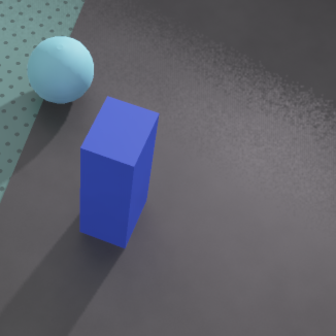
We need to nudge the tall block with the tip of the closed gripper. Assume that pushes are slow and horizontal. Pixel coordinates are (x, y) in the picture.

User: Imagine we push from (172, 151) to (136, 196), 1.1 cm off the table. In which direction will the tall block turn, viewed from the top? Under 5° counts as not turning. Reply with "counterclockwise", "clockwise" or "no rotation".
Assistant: clockwise

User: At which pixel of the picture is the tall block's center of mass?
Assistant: (116, 176)

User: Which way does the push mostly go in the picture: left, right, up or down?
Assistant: down
